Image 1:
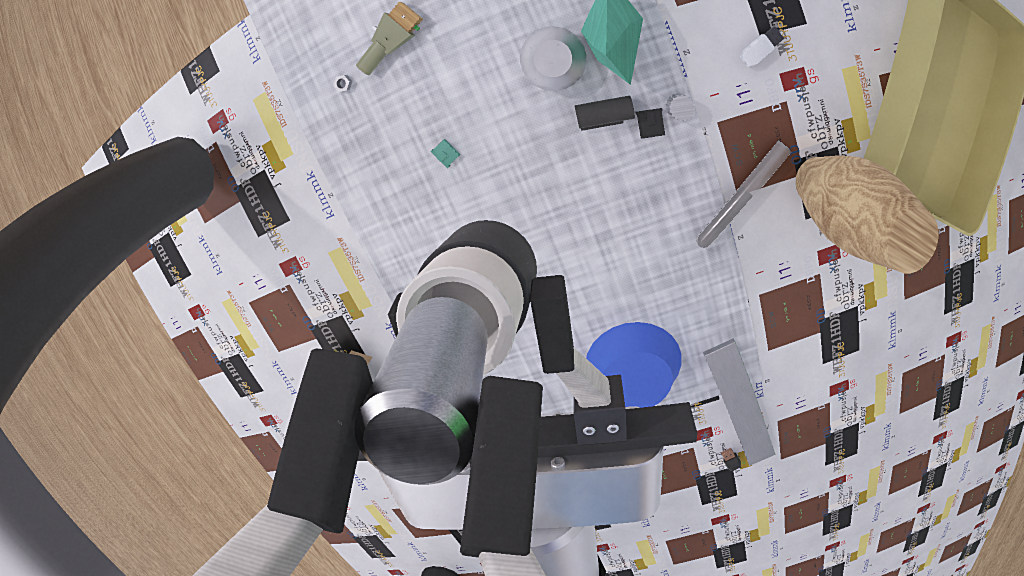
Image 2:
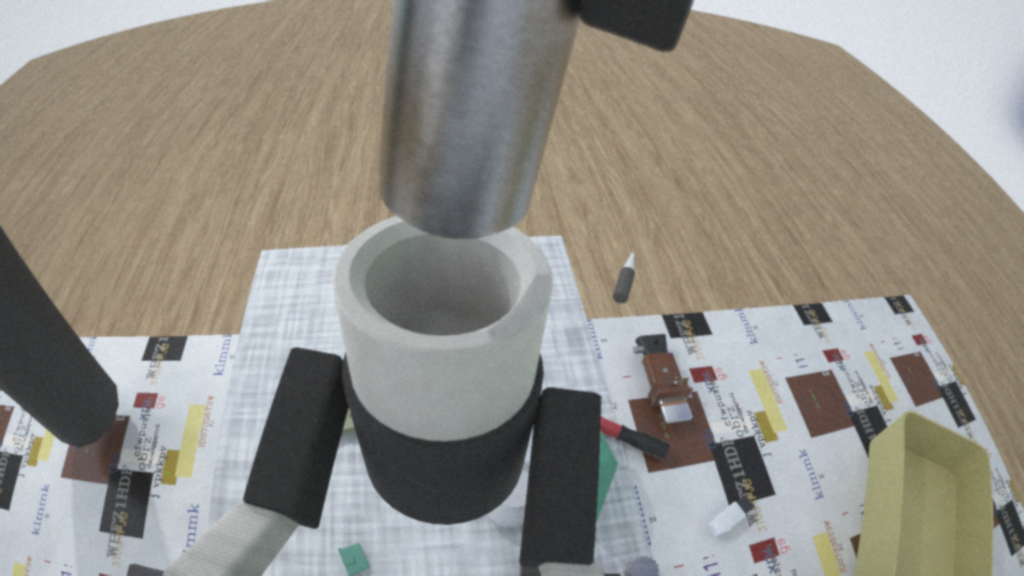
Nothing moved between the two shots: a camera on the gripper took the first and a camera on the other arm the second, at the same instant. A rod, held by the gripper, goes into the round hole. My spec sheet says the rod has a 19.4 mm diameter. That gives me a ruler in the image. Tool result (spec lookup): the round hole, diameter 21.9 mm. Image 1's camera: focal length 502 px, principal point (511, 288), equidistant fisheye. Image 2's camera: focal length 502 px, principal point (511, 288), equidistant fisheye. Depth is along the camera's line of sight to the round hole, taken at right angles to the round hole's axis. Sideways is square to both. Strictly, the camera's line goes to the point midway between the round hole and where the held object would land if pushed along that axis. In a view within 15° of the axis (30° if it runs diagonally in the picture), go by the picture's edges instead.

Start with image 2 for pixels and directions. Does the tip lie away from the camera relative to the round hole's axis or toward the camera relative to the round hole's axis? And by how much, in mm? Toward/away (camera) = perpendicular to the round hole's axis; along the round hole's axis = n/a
2 mm away
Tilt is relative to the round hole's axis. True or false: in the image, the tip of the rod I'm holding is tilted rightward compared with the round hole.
False
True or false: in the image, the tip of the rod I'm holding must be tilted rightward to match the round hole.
True
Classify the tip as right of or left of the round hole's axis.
Right
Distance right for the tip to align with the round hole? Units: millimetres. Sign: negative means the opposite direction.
-1
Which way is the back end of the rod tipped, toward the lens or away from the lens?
Toward the lens
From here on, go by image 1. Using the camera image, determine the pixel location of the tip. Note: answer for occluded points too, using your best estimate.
(445, 333)
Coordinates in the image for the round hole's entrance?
(454, 326)
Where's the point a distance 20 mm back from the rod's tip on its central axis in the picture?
(432, 377)
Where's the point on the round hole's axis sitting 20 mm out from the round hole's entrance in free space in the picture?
(432, 363)
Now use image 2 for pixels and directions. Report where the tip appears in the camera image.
(452, 201)
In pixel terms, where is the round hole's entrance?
(442, 267)
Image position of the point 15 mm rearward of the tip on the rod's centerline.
(470, 94)
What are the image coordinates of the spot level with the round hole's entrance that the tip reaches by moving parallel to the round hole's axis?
(451, 259)
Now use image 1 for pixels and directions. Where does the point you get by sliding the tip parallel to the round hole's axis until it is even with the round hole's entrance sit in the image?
(455, 317)
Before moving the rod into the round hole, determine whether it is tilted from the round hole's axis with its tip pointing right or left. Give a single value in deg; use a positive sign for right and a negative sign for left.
-5.9
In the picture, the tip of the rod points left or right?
left
